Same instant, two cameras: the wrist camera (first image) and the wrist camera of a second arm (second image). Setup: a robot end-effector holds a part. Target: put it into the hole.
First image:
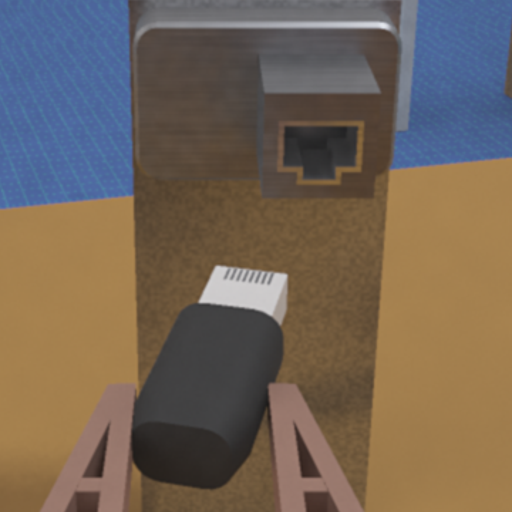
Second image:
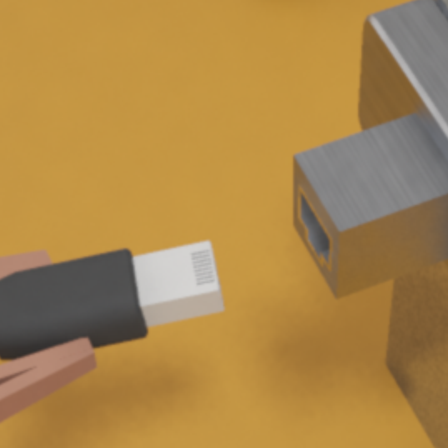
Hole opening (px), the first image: [320, 146]
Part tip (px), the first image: [251, 286]
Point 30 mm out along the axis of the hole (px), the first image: [338, 216]
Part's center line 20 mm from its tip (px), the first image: [222, 357]
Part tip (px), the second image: [217, 275]
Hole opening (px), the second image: [315, 228]
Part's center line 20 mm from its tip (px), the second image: [113, 297]
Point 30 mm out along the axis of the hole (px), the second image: [155, 284]
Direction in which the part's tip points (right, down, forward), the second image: [0.98, -0.20, -0.05]
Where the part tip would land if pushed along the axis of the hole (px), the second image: [288, 250]
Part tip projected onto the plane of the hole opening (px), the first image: [248, 250]
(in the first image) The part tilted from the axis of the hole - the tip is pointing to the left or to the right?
Right
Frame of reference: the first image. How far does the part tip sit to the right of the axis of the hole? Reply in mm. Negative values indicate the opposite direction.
-14.6
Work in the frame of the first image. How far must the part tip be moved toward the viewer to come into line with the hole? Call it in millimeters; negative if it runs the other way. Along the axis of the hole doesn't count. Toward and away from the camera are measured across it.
16.2
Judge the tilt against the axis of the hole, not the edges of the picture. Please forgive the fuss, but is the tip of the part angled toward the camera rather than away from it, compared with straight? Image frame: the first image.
Yes
